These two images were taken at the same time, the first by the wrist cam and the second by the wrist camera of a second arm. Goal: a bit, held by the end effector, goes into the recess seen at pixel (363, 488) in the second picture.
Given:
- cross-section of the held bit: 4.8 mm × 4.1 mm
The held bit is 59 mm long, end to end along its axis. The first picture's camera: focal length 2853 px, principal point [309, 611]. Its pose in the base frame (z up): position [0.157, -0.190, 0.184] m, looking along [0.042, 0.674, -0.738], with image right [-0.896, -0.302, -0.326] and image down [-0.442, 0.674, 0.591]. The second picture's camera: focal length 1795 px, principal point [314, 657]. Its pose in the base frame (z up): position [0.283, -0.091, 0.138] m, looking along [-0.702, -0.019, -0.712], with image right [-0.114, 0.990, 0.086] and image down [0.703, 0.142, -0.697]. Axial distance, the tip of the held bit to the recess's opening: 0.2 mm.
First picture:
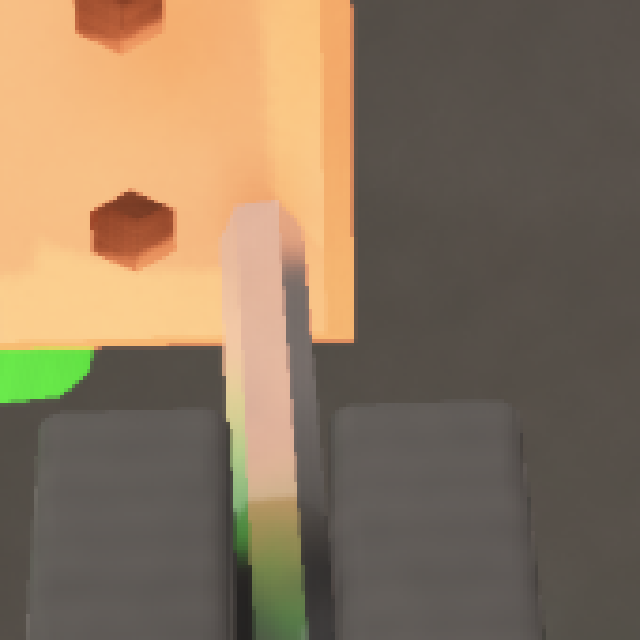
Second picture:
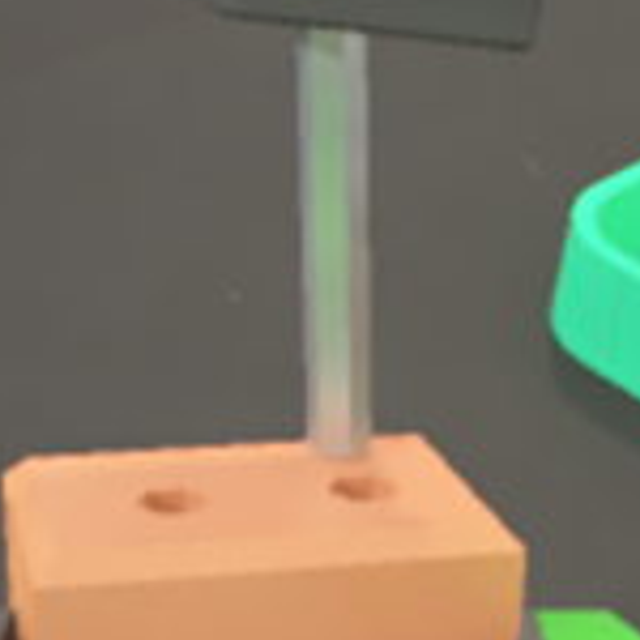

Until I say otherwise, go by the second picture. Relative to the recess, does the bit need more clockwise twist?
No.
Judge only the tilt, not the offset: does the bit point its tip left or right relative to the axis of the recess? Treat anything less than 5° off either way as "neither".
neither
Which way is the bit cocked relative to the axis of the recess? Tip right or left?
right
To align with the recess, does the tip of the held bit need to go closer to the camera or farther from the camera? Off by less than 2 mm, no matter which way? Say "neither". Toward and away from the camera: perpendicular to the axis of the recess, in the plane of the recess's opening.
closer
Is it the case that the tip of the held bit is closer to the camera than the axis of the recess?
no
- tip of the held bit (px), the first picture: [261, 231]
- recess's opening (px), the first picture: [133, 231]
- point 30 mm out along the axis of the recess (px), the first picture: [119, 555]
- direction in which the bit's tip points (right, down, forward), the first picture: [-0.04, -0.60, 0.80]
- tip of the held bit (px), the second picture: [339, 452]
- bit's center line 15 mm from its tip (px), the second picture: [335, 256]
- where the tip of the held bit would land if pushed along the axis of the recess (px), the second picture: [339, 455]
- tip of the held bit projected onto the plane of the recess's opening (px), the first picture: [261, 229]
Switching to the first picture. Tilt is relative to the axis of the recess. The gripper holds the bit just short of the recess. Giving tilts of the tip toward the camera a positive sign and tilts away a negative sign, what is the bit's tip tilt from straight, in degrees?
-2°
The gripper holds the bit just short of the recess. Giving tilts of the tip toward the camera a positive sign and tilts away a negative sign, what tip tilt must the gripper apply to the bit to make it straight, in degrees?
+2°
